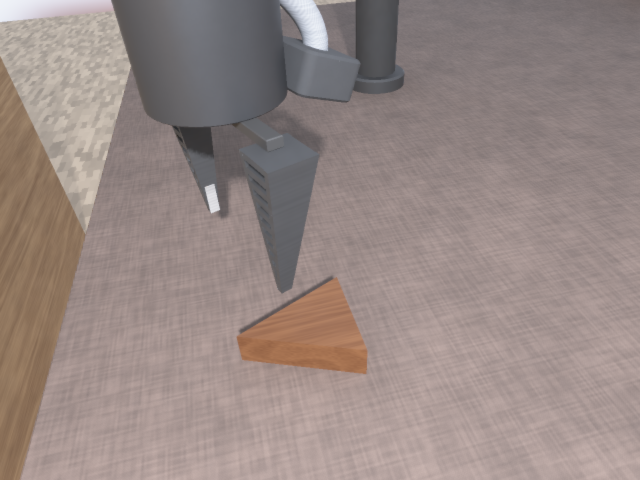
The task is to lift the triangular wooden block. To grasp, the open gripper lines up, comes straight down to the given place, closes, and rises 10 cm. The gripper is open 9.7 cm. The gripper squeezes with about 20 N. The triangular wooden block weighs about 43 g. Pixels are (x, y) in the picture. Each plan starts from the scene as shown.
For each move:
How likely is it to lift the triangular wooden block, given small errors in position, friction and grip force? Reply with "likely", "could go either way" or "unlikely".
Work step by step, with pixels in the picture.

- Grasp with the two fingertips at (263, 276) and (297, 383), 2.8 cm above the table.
Way in: clear.
Between the pads: nothing. They close 0.2 cm short of it.
Answer: unlikely

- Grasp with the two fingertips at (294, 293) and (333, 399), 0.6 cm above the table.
Way in: clear.
The fingers overlap it by 2.0 cm from their tips.
Width at the pads: 4.7 cm
Once gripped, the pads press on it about 25° from head-on.
Weight: about 43 g
Center of mass: (314, 331), 0.3 cm horizontally from the middle of where it's gripped
The pads can hold that.
Answer: likely

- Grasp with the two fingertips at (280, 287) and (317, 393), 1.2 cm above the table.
Way in: clear.
The fingers overlap it by 1.4 cm from their tips.
Width at the pads: 3.9 cm
Once gripped, the pads press on it about 25° from head-on.
Weight: about 43 g
Center of mass: (314, 331), 1.2 cm horizontally from the middle of where it's gripped
The pads can hold that.
Answer: likely

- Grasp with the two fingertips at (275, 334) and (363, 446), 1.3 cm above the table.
Way in: a finger hits the triangular wooden block at (277, 320).
Answer: unlikely

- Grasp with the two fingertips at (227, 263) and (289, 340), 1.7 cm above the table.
Way in: a finger hits the triangular wooden block at (284, 334).
Answer: unlikely
